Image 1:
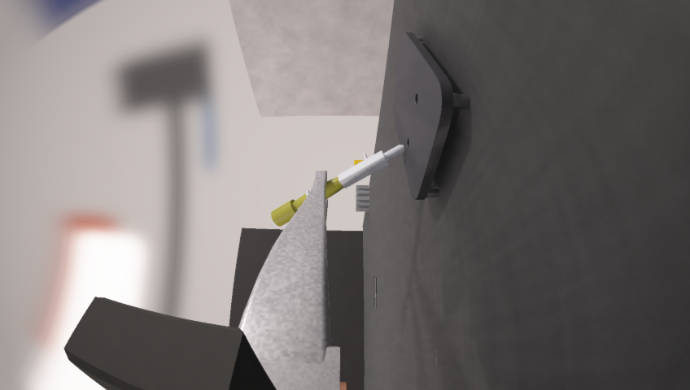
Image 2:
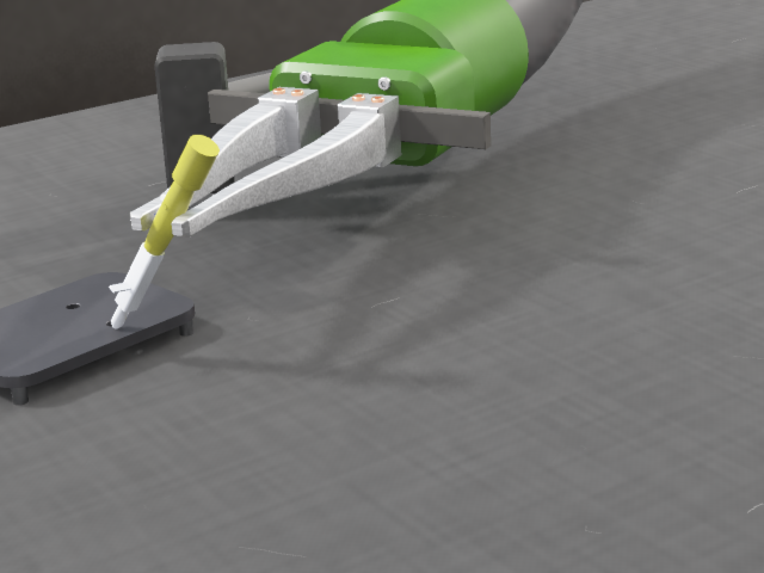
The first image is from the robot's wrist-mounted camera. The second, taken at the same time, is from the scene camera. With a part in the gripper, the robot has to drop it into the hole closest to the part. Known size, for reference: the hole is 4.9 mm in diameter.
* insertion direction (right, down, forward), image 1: [1.00, 0.01, 0.00]
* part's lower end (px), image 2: (115, 326)
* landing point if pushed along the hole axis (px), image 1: (405, 147)
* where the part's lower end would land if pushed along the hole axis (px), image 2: (115, 328)
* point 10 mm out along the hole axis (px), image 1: (387, 141)
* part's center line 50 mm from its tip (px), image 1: (320, 193)

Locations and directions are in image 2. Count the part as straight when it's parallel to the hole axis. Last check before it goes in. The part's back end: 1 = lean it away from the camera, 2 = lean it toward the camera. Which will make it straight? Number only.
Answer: 1
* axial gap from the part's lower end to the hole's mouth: 0.8 mm
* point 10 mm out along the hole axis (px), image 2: (109, 296)
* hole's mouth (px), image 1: (407, 142)
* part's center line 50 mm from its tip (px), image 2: (168, 218)

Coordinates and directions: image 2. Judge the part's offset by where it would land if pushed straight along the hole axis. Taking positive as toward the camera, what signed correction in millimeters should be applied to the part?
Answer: -5.1 mm

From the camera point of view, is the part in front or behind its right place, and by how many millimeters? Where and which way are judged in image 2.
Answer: In front, 5.1 mm

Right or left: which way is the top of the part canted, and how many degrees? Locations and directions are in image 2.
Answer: Right, 25.0 degrees

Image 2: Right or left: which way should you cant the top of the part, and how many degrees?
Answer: Left, 25.0 degrees
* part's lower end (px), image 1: (404, 147)
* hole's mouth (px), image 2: (113, 323)
